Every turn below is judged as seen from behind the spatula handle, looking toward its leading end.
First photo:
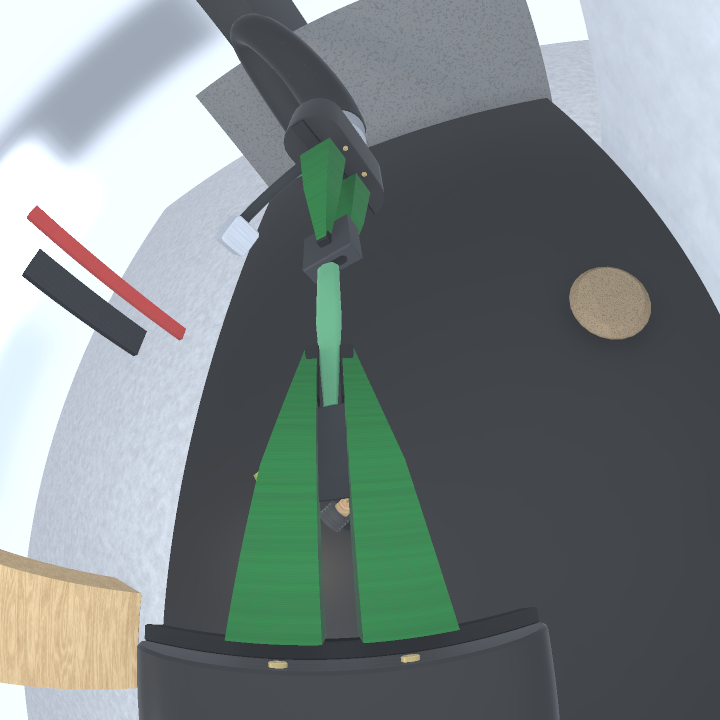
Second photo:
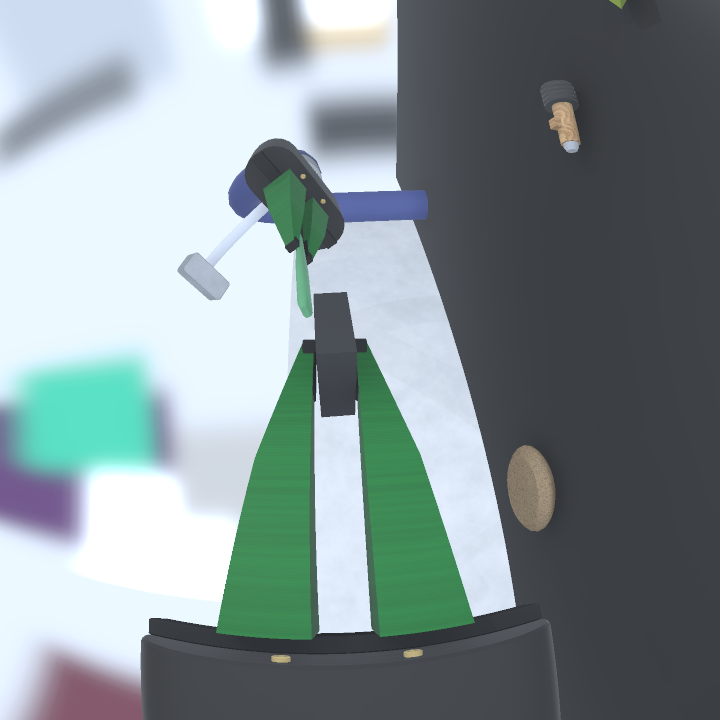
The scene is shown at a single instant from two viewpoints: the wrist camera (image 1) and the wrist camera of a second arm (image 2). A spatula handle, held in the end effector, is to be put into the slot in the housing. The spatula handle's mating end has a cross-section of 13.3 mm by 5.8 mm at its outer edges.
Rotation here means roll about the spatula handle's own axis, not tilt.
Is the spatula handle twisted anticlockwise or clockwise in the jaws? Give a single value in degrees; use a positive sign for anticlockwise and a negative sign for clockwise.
17
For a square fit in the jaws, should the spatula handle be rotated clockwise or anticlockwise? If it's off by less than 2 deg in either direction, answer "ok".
clockwise
